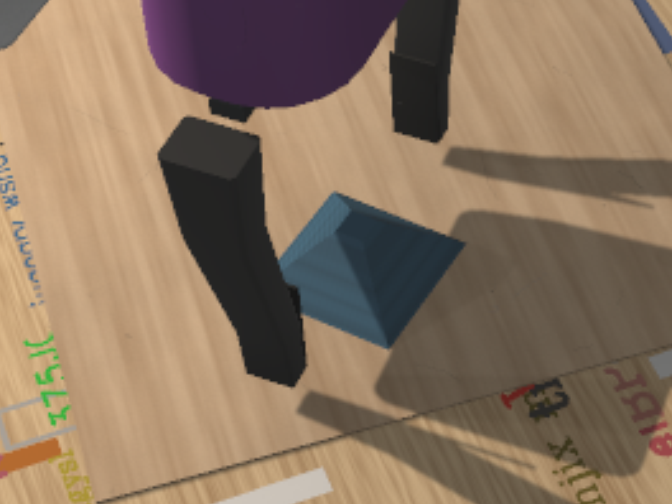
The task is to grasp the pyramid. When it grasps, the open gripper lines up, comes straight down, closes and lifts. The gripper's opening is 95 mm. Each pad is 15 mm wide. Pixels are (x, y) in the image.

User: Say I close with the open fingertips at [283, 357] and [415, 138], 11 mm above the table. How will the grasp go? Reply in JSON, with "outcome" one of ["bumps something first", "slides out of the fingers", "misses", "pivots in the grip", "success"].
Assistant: {"outcome": "slides out of the fingers"}
